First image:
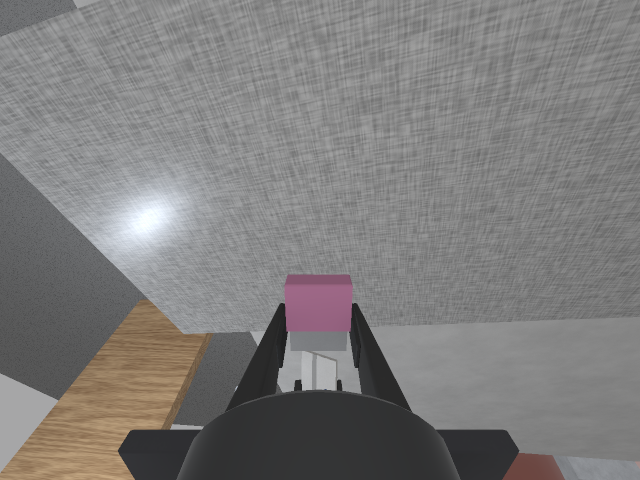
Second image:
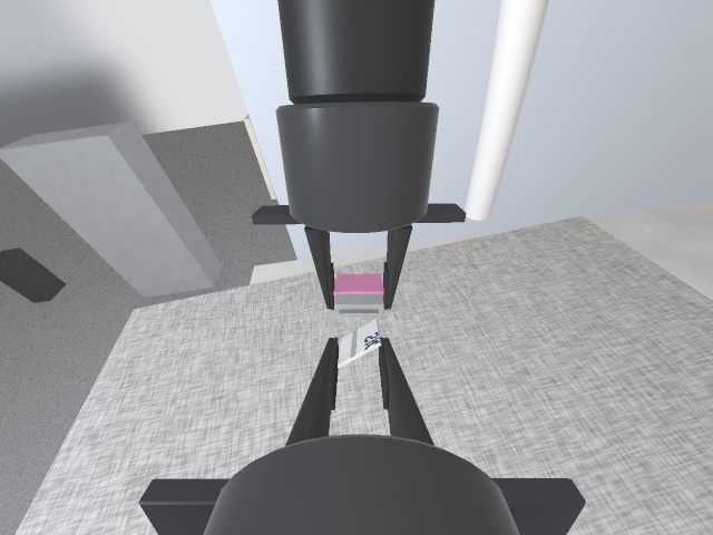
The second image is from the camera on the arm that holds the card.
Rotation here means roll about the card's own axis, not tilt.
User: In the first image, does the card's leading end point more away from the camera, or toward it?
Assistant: Toward

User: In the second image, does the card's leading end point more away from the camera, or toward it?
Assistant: Away

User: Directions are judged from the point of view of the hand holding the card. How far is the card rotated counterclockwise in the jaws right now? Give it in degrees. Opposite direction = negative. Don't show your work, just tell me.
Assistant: 30
